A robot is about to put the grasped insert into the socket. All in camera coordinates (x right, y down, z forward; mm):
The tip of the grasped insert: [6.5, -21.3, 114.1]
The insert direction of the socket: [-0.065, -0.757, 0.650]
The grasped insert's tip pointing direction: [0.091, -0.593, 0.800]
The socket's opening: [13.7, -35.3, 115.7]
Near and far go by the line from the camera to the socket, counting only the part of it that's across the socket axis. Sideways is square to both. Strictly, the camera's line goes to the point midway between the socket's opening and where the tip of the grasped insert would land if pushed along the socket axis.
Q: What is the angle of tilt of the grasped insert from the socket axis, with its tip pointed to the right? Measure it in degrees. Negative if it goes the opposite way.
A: 6
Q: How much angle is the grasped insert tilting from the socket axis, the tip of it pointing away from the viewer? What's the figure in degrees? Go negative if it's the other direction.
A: 15
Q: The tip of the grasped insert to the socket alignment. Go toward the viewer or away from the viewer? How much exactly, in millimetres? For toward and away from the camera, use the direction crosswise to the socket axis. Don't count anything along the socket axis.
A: 5.8 mm toward
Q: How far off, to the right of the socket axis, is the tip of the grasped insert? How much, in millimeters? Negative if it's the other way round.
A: -9.5
